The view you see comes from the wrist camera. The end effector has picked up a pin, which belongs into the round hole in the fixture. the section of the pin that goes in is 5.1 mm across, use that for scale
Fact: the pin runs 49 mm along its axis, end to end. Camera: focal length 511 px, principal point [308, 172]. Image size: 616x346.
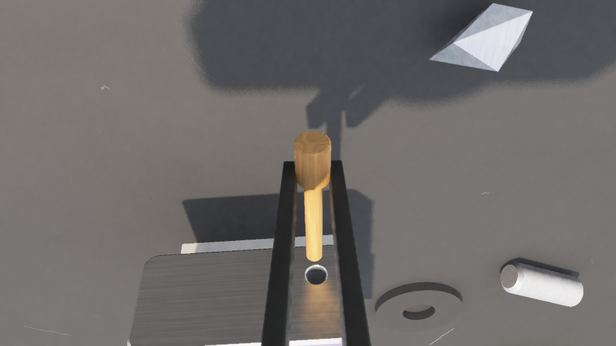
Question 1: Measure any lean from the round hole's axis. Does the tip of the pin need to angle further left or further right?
Further right
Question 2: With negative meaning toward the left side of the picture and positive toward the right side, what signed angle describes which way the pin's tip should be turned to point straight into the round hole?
+3°
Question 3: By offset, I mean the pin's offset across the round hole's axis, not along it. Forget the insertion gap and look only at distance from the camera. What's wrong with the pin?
Too far from the camera.
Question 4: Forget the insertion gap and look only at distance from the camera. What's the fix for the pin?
Move it toward the camera.
